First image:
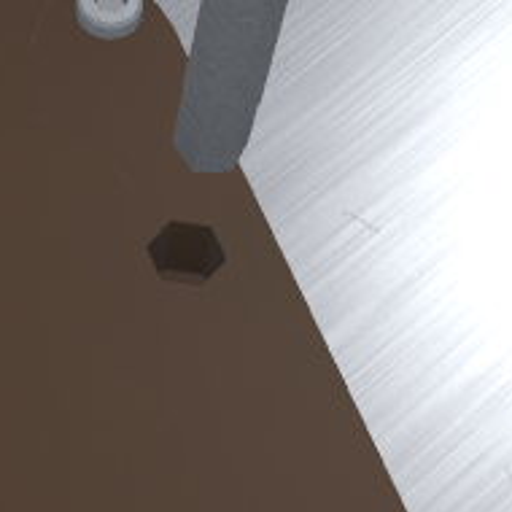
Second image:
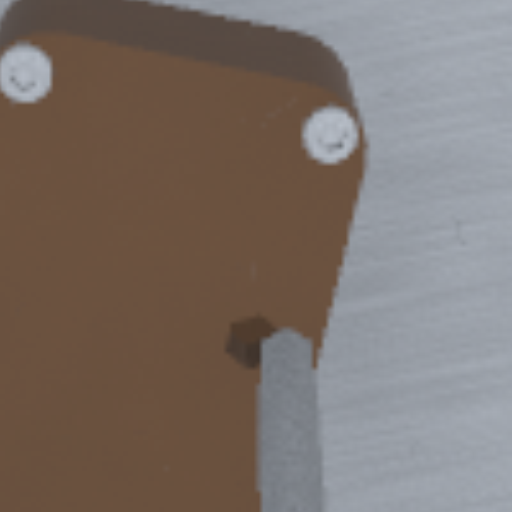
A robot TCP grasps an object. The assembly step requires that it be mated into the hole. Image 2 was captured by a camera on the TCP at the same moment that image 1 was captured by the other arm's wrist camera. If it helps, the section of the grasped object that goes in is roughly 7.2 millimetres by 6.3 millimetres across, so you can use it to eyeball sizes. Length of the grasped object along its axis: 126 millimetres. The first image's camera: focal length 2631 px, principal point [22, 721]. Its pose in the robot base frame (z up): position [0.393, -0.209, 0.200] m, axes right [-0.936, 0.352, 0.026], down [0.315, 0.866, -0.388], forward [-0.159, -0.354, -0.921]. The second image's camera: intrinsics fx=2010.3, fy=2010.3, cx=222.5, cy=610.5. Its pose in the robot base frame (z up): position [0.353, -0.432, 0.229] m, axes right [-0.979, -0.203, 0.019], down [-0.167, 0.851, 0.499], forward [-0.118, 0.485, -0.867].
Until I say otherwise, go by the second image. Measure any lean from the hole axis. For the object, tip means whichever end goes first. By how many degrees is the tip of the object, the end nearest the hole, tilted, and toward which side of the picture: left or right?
2° to the right
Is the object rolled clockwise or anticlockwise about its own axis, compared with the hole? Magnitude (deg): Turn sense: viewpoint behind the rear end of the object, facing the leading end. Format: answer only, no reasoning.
anticlockwise, 12°
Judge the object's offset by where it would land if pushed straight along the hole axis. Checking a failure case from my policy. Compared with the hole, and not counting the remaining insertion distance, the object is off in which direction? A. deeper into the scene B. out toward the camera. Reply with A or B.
B
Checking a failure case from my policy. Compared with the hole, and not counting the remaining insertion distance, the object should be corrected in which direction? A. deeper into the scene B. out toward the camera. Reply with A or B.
A
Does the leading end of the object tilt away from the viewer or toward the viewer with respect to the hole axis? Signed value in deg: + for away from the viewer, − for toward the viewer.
-5
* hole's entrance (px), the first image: [186, 253]
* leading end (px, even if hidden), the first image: [209, 144]
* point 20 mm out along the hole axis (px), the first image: [204, 130]
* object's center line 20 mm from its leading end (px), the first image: [237, 27]
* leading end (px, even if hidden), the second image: [286, 352]
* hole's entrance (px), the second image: [254, 342]
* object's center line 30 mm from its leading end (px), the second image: [291, 476]
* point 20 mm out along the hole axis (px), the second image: [259, 404]
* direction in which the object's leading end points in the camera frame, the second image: [0.01, -0.58, 0.82]
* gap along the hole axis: 11 mm
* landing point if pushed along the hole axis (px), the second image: [282, 318]
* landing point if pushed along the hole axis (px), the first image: [199, 212]
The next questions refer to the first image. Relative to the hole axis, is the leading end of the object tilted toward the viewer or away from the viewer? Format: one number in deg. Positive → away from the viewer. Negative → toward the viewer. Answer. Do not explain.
5
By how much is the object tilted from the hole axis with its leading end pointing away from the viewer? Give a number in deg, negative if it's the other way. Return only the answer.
5
